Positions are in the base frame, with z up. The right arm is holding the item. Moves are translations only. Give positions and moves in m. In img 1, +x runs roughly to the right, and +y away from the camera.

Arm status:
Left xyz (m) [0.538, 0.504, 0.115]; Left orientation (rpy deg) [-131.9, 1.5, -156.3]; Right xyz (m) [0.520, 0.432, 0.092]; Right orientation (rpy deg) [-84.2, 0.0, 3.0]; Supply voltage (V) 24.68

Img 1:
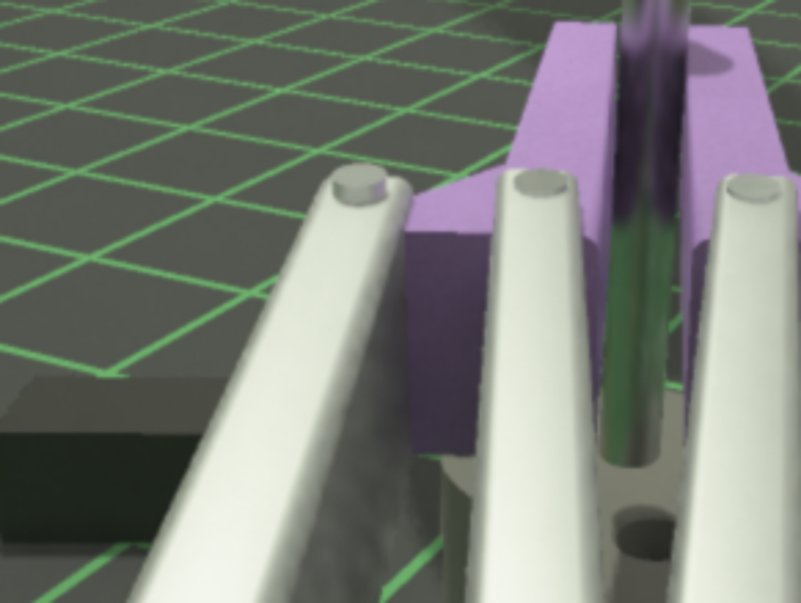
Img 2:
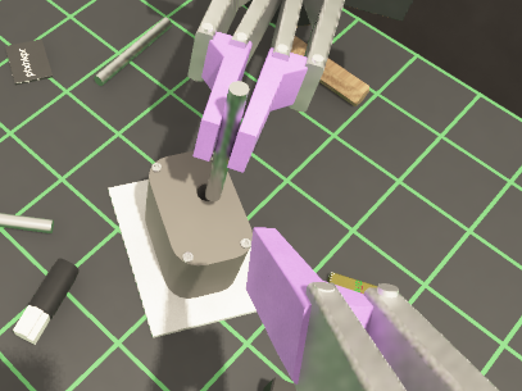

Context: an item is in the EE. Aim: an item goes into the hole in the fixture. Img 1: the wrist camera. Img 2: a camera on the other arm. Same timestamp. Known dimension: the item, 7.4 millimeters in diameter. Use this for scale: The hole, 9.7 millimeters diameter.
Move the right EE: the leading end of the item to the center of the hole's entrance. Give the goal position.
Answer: [0.524, 0.427, 0.084]
